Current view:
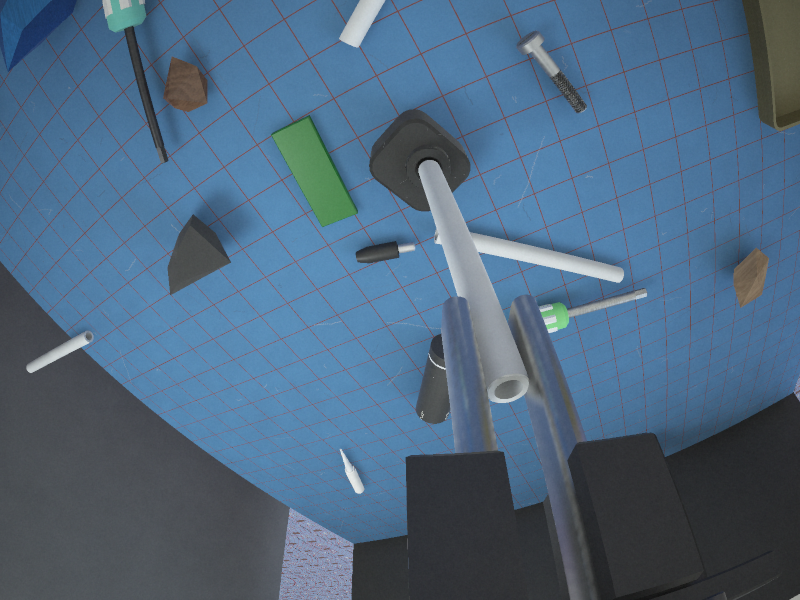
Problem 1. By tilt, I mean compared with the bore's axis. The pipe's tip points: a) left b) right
a

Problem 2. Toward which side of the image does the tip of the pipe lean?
Left

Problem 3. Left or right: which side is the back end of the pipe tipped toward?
Right
